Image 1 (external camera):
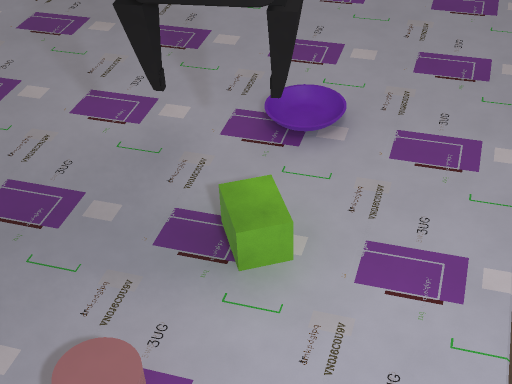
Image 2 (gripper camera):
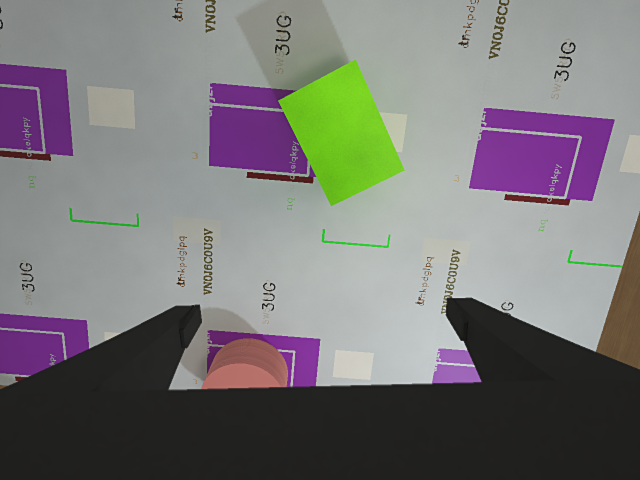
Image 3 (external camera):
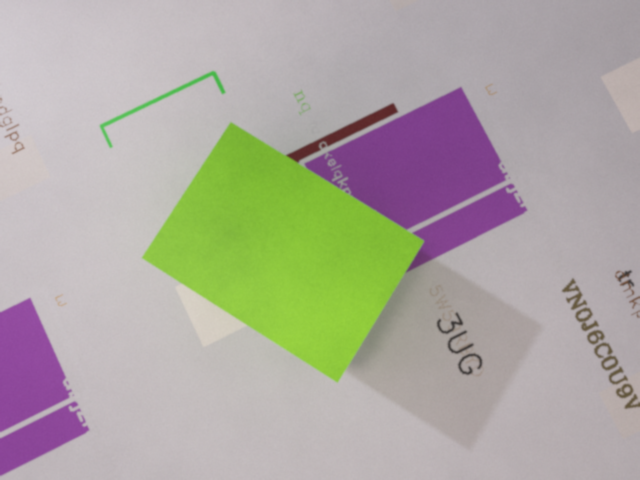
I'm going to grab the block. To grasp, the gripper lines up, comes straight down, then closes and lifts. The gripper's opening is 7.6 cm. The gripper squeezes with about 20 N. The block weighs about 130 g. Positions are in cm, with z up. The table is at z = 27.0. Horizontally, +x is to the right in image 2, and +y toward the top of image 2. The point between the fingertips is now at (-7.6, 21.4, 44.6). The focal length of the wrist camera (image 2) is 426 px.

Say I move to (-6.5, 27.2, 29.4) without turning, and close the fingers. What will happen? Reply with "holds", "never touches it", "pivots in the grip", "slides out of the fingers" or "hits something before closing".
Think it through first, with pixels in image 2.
Open fingertips: (279, 114) and (403, 109)
Their height above the table: 2.4 cm
Way in: clear.
The fingers overlap it by 1.9 cm from their tips.
Width at the pads: 5.4 cm
Once gripped, the pads press on it about 20° from head-on.
Weight: about 130 g
Center of mass: (341, 134), 1.5 cm horizontally from the middle of where it's gripped
The pads can hold that.
Answer: holds

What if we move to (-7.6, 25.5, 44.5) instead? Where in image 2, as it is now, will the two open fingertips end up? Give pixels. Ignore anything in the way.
(190, 179) and (457, 170)

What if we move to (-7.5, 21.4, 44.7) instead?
(206, 314) and (452, 307)

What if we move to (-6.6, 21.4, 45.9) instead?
(227, 333) and (496, 326)

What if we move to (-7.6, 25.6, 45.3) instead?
(181, 181) and (466, 172)
